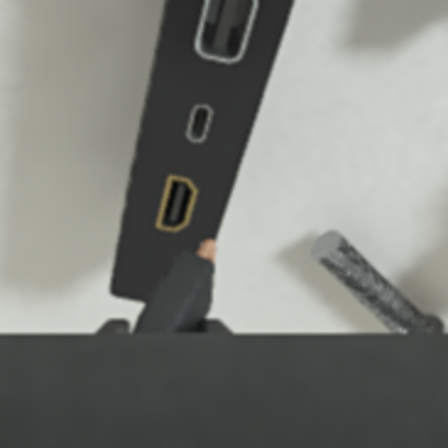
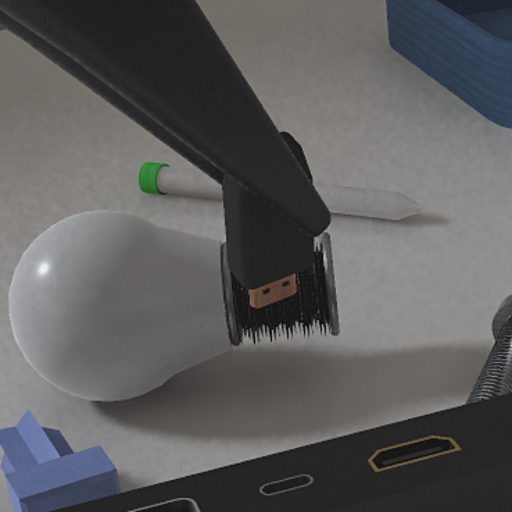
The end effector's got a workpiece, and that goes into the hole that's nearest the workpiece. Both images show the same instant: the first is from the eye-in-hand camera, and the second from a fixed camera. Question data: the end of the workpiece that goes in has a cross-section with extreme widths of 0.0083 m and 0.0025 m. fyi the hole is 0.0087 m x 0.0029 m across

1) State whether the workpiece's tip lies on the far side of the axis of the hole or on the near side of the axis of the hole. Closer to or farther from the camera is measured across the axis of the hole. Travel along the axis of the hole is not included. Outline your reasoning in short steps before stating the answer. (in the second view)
The second view: leading end at (273, 297), hole at (286, 485)
The first view: leading end at (209, 255), hole at (199, 123)
Let g be the gap along the axis, d the offset away from the second view's camera, and s the offset to the right in the second view
s ≈ 1.7 mm
In the second view it looks 30.9 mm out along the axis: 0.84 g + 0.54 d = 30.9
In the first view it looks 4.8 mm across the axis (right is positive): 0.94 d - 0.35 s = 4.8
Solving: g = 33.1 mm, d = 5.7 mm
So: Far side

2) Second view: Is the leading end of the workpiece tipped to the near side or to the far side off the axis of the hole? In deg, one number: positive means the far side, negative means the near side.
18

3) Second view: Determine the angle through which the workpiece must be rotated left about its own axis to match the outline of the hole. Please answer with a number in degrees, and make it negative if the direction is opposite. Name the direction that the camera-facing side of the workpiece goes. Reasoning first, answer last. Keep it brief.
Across its leading end, its midline runs from (251, 306) to (294, 289)
Matched to the hole, that would run from (249, 303) to (296, 292)
So it's rolled about 10° right
So: 10

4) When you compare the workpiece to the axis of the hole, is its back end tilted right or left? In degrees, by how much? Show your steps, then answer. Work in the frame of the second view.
Leading end at (273, 297)
10 mm back along its center line: (270, 252)
If it were straight, that would be at (266, 242)
The difference has a component of 3.3 px right
At about 6.23 px/mm, that's 3.3 / 6.23 = 0.5 mm
Its back end leans asin(0.5 / 10) = 3° that way, so its leading end points left
So: Right, 3 degrees
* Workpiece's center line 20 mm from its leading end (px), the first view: (167, 327)
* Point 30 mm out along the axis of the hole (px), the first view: (187, 227)
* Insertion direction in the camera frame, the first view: [0.10, -0.78, 0.61]
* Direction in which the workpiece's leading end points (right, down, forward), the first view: [0.39, -0.67, 0.63]
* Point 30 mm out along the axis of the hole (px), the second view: (266, 330)
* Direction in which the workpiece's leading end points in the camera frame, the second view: [-0.04, 0.67, 0.74]
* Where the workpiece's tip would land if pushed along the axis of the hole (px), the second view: (293, 466)
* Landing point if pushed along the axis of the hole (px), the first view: (220, 139)
